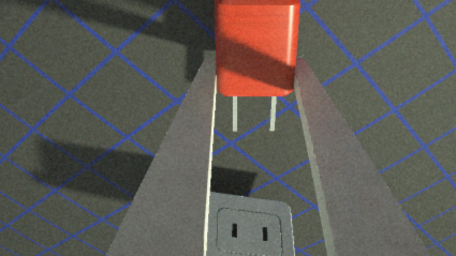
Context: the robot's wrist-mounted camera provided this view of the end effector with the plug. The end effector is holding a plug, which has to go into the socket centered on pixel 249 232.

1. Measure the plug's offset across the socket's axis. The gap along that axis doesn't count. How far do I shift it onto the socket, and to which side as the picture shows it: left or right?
14.0 mm to the right

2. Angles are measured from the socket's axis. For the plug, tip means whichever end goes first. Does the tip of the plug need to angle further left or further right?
Further left

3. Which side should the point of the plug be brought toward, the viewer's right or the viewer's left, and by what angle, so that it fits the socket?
The viewer's left, 14°

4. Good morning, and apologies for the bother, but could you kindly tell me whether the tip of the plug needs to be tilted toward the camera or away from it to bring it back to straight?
Away

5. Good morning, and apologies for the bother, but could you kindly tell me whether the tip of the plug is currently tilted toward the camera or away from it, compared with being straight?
Toward

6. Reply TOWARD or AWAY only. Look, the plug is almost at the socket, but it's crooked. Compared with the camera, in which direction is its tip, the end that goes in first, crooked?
TOWARD

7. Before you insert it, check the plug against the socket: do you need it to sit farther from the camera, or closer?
Closer

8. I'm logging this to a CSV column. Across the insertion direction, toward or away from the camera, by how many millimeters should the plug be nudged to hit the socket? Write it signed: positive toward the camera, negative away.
9.7

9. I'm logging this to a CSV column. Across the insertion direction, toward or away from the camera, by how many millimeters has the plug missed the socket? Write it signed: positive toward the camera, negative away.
-9.7
